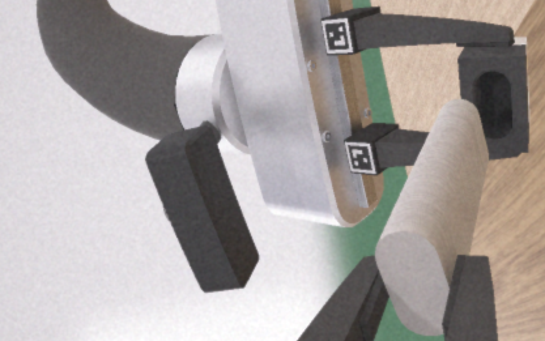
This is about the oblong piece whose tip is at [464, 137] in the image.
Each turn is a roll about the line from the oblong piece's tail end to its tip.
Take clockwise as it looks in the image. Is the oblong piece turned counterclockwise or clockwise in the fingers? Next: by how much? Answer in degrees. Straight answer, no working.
9° counterclockwise
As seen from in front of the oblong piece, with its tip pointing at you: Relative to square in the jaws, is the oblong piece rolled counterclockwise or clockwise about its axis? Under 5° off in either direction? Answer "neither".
Clockwise
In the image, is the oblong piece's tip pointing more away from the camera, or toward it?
Away
